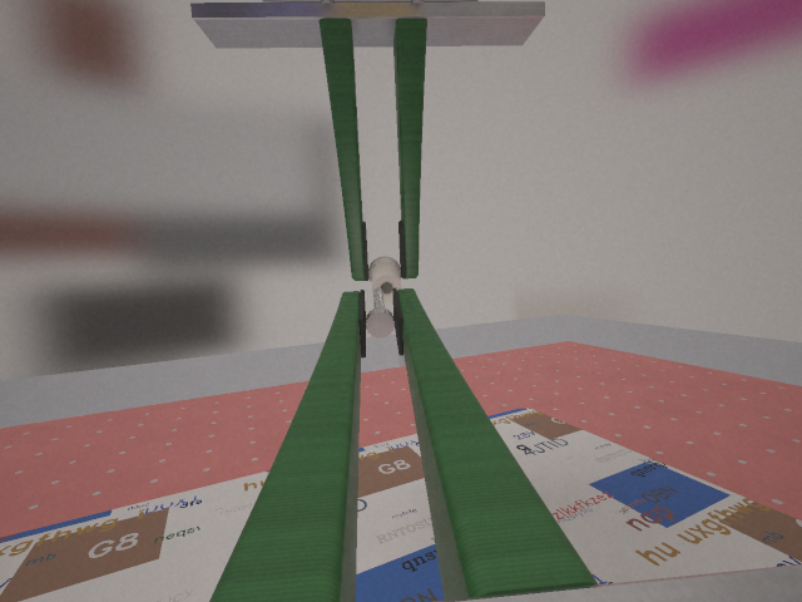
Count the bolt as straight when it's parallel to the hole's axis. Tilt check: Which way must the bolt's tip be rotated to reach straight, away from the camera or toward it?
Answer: The tip must be rotated 2° away from the camera.

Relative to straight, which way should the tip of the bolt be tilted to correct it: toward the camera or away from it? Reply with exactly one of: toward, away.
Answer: away

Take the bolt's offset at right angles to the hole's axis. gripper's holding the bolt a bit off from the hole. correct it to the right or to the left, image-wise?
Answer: to the right

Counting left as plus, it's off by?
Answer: 3.6 mm
